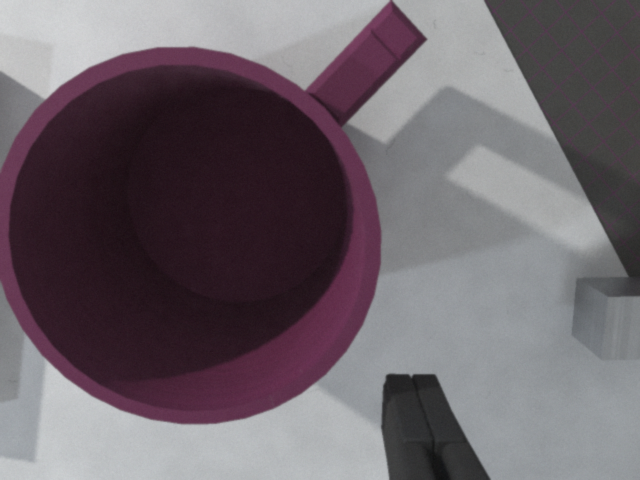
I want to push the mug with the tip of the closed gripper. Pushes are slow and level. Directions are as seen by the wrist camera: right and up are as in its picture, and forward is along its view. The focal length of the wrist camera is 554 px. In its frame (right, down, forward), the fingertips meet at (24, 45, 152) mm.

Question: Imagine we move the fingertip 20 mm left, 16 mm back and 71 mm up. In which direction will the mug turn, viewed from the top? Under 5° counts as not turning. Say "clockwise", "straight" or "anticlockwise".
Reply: anticlockwise

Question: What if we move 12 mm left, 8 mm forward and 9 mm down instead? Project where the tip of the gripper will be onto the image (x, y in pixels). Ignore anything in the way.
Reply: (362, 428)

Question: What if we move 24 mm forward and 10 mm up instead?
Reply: (396, 350)

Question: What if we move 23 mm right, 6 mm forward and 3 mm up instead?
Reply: (485, 389)
